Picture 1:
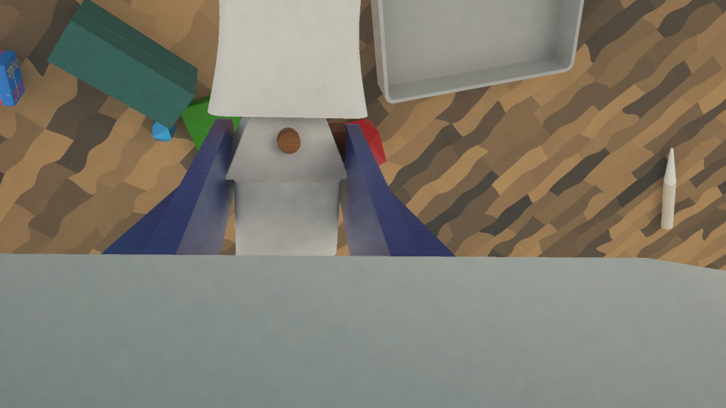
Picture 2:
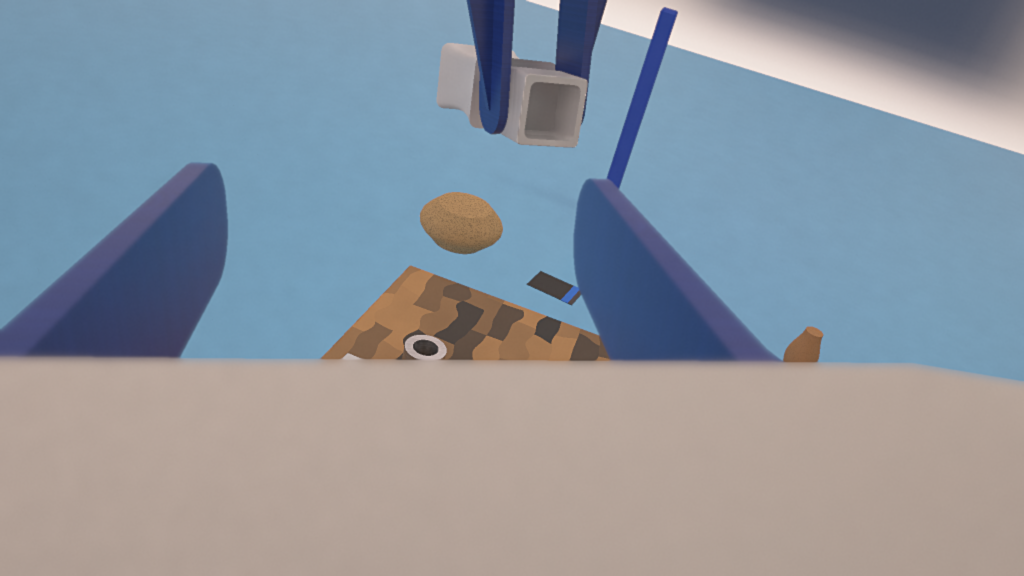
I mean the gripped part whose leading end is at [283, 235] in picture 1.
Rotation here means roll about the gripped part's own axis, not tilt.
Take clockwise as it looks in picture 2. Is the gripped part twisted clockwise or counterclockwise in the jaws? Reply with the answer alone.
Clockwise
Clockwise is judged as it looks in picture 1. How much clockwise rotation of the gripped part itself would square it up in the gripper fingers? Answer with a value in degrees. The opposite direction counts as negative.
+5
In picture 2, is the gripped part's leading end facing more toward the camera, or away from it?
Toward
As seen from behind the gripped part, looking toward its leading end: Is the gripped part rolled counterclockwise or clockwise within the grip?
Counterclockwise
